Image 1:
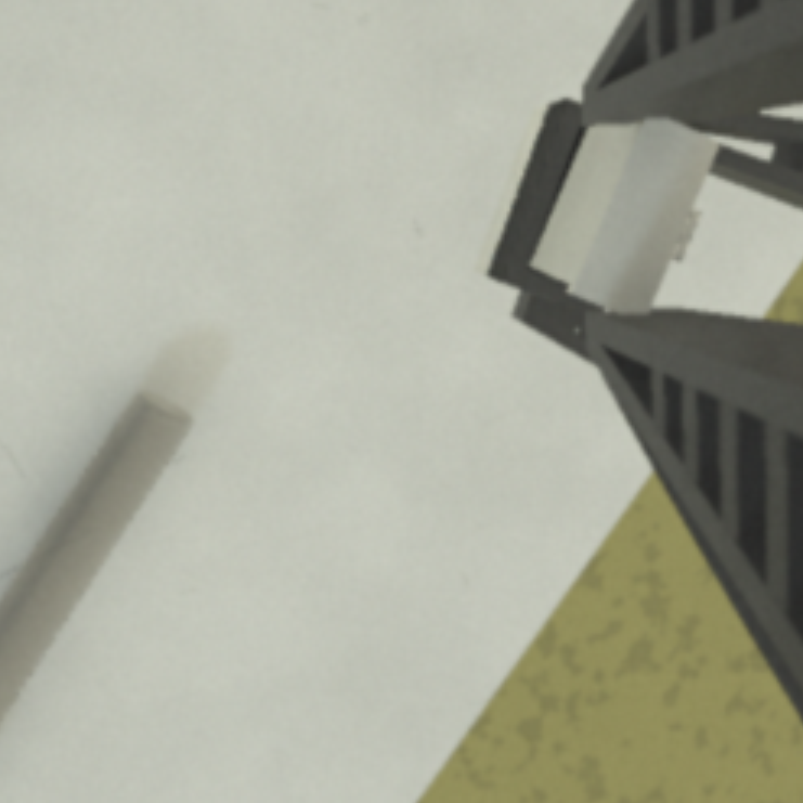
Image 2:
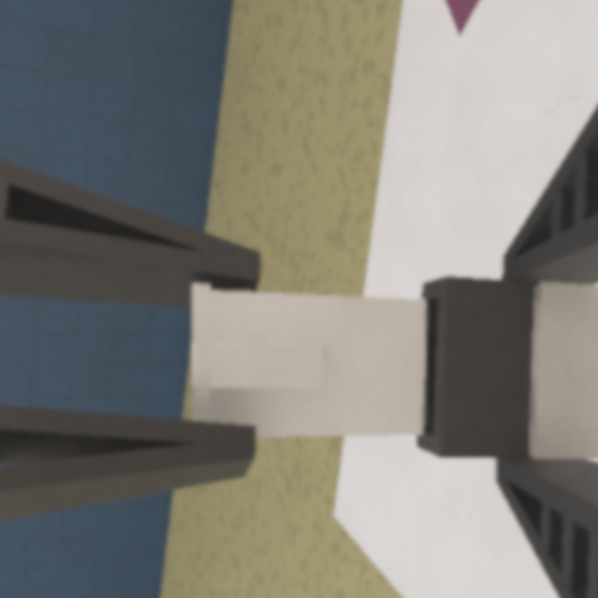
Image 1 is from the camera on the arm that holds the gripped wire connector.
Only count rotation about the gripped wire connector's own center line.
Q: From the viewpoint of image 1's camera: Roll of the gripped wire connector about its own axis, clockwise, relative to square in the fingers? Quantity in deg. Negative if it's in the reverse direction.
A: 24
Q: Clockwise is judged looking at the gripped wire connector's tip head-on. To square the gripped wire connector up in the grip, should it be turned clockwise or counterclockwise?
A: clockwise
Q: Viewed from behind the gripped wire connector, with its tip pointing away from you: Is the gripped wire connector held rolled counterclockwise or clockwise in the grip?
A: clockwise
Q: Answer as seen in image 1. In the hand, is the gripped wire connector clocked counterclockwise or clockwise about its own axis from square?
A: clockwise
